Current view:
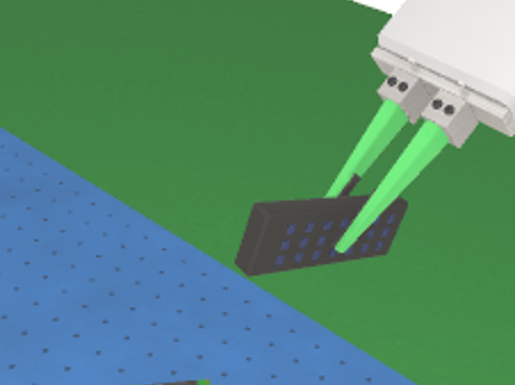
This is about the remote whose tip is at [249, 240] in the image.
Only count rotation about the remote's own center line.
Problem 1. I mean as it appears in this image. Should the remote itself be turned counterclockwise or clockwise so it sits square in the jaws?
counterclockwise
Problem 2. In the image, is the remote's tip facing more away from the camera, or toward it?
toward
